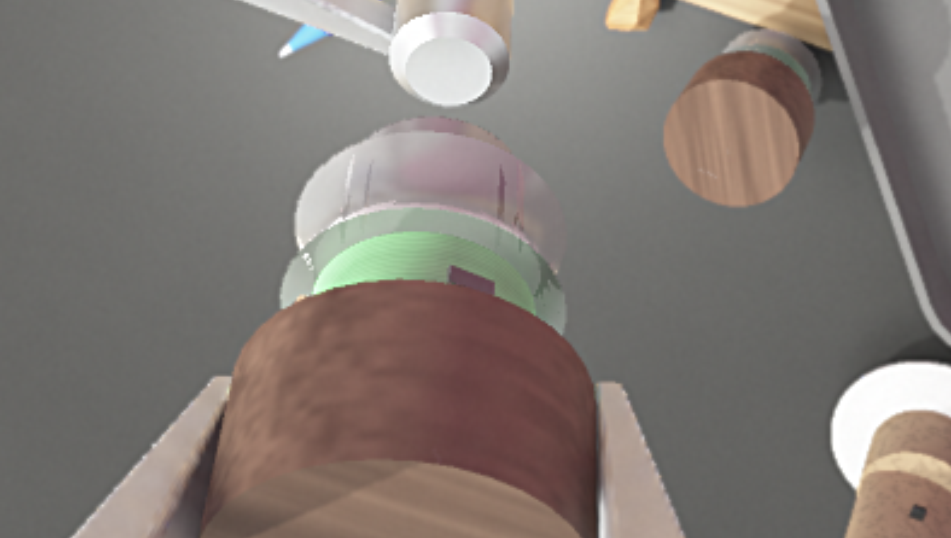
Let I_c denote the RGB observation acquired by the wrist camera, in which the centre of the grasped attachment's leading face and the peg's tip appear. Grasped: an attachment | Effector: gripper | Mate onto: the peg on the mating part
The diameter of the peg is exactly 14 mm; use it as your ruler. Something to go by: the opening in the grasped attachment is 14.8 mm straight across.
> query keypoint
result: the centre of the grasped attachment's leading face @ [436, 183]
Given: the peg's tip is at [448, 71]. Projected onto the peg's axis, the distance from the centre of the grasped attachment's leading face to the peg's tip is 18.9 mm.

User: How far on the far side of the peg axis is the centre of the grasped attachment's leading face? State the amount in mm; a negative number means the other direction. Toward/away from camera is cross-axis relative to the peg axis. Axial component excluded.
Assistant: 0.3
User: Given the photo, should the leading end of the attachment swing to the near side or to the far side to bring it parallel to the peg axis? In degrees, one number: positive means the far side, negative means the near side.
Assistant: -0.6
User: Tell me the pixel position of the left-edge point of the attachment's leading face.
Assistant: [347, 174]
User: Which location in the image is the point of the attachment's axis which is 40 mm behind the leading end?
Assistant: [406, 486]
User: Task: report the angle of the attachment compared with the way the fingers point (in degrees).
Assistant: 23.9°
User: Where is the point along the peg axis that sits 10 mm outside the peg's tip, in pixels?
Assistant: [442, 127]
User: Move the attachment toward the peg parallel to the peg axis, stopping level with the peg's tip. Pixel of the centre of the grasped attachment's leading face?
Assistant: [447, 73]
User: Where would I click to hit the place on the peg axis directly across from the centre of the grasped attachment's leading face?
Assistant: [437, 181]
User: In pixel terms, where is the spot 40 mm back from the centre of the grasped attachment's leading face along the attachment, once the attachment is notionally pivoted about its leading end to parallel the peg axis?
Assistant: [405, 488]
